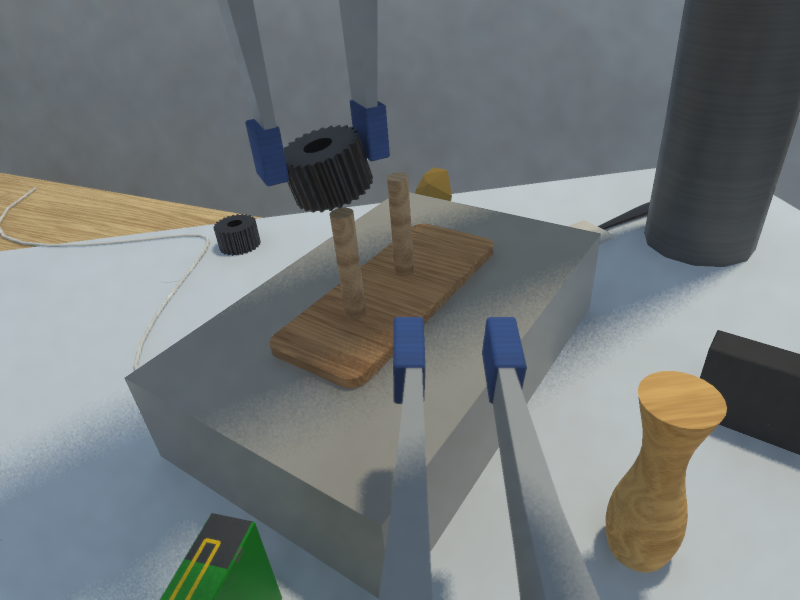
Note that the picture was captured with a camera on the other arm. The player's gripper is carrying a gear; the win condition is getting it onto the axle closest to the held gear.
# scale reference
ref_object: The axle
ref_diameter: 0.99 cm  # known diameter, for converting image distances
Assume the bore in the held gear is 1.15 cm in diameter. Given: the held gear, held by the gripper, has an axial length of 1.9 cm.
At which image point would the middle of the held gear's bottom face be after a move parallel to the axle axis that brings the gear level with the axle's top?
x=338, y=215

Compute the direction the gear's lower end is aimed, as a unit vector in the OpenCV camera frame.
[0.26, 0.74, 0.63]

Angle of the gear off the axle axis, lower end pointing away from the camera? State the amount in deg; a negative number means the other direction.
4

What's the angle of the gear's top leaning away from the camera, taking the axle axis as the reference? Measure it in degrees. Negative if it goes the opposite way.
-4

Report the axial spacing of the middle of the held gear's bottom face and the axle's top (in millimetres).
11.2 mm

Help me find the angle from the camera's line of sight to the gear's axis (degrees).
64°

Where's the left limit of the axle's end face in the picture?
x=329, y=214

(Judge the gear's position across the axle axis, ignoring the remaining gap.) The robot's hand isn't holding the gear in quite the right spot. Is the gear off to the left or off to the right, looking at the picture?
It's off to the left.

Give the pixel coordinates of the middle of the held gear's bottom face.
x=334, y=189

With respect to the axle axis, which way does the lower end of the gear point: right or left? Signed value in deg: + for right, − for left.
12

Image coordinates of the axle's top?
x=341, y=212
